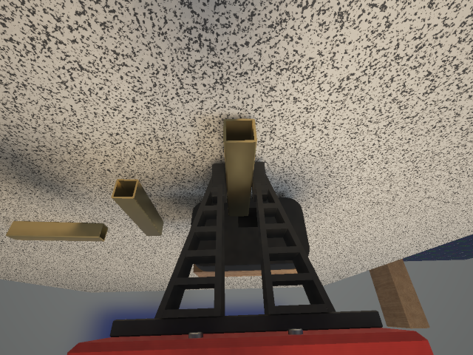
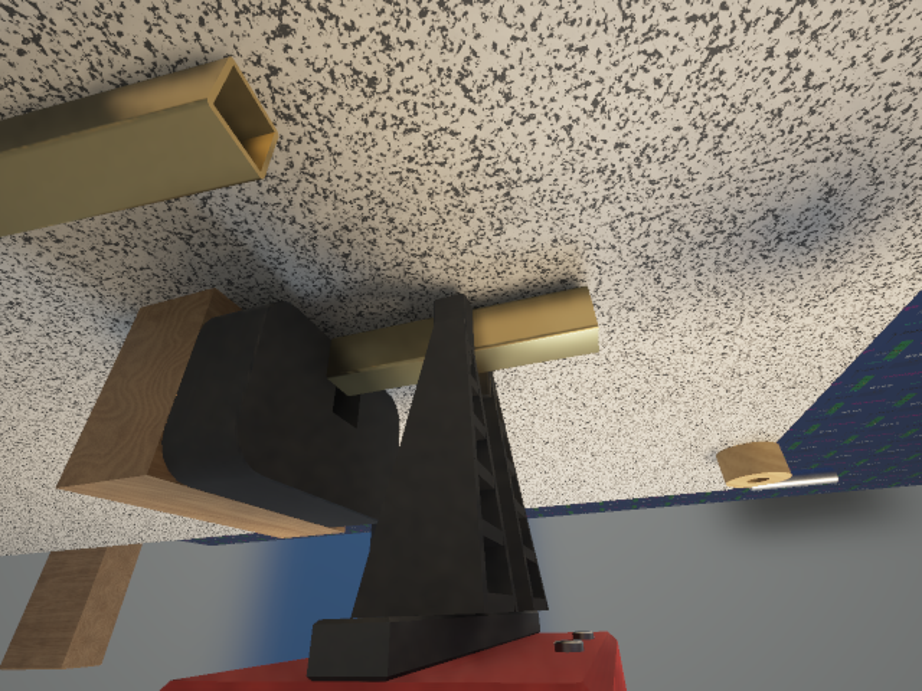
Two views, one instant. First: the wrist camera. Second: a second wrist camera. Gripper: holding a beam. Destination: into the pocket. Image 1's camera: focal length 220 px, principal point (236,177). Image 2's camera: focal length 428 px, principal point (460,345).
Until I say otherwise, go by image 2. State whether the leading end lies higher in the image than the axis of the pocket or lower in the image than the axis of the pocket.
Higher

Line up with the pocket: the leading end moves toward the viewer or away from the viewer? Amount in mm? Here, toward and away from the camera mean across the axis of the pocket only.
Away, 1.9 mm

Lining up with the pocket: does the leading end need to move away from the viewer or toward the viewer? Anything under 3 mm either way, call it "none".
none

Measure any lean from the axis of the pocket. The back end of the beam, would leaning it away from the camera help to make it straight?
No

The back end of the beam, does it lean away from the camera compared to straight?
Yes
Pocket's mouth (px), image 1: (248,217)
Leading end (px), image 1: (238,207)
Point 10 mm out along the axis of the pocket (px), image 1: (248,212)
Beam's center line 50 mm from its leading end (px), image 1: (238,169)
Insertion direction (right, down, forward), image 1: [0.03, 0.53, 0.85]
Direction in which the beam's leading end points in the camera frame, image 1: [0.00, 0.54, 0.84]
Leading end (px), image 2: (340,367)
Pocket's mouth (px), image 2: (347,399)
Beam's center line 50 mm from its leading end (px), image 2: (487,339)
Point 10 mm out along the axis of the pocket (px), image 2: (374,394)
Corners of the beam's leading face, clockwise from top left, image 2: (331,337), (353,358), (349,397), (326,377)
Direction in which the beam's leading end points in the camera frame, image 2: [-0.96, 0.18, 0.20]
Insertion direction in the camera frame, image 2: [-0.95, 0.19, 0.24]
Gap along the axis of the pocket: 0.5 mm
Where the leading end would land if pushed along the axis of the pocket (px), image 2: (339,367)
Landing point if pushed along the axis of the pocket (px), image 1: (238,207)
